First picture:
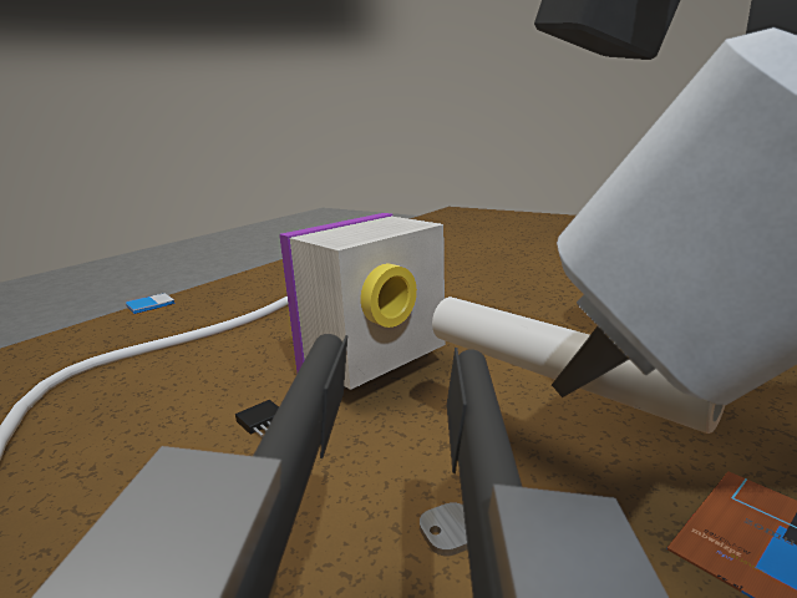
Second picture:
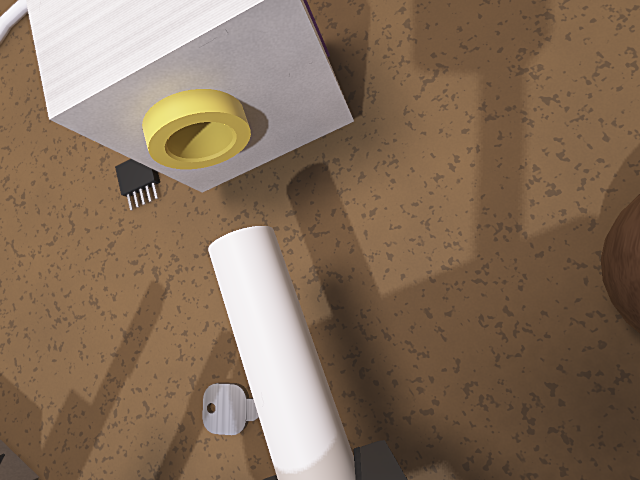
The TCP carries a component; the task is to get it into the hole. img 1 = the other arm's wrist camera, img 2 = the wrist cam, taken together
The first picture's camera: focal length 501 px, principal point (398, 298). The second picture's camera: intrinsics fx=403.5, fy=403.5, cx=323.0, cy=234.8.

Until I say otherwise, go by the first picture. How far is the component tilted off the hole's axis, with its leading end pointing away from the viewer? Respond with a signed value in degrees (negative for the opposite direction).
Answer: -1
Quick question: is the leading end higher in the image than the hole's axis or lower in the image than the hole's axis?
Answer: Lower
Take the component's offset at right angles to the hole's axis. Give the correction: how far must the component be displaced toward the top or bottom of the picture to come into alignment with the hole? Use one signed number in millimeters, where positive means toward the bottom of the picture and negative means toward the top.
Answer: -1.7 mm
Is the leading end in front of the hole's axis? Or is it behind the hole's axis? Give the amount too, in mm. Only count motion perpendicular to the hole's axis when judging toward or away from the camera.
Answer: Behind, 3.0 mm
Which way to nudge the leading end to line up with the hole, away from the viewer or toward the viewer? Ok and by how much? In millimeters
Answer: Toward, 3.0 mm
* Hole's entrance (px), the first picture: (394, 297)
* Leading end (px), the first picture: (446, 318)
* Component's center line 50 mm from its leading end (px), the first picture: (550, 350)
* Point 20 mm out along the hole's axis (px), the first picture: (424, 306)
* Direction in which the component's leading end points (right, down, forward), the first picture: [-0.69, -0.21, 0.69]
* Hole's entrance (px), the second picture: (201, 143)
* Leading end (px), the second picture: (241, 240)
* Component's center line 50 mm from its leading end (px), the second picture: (301, 421)
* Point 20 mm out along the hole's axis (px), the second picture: (219, 203)
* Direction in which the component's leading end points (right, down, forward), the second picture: [-0.35, -0.90, 0.25]
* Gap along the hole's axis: 31.6 mm
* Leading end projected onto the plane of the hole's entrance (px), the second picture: (212, 144)
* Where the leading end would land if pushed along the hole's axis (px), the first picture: (397, 302)
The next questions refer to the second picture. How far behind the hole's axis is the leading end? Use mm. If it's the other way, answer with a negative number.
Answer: 2.0
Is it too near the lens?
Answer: No
